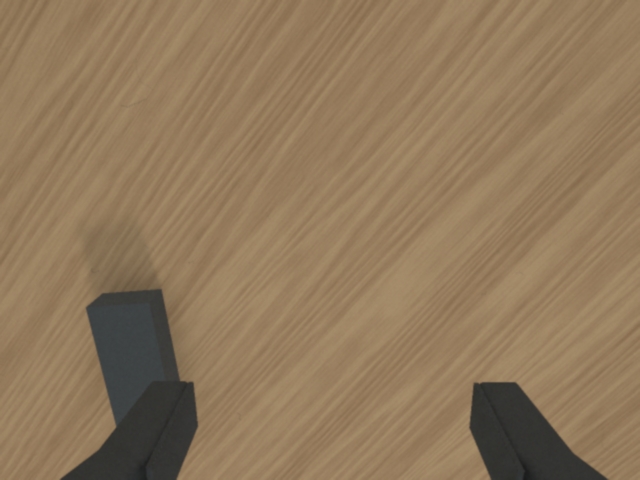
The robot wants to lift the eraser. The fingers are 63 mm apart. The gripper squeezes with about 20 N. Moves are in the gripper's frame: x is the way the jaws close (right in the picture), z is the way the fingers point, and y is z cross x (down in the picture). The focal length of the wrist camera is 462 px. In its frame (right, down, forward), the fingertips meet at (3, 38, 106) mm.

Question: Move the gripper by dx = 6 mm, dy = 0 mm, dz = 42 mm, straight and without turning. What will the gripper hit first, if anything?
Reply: Nothing

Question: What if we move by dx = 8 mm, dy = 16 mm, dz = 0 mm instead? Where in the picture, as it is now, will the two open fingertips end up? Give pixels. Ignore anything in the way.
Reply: (236, 460) and (500, 462)

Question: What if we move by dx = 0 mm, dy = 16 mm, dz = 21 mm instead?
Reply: (221, 407) and (444, 408)

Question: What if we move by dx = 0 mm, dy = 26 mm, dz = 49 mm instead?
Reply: (242, 379) and (423, 379)

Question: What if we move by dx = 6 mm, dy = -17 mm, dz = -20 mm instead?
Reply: (186, 394) and (544, 396)

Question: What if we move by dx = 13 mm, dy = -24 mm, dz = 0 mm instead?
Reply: (247, 308) and (543, 308)

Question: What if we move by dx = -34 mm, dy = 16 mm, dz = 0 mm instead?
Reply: (62, 458) and (321, 460)
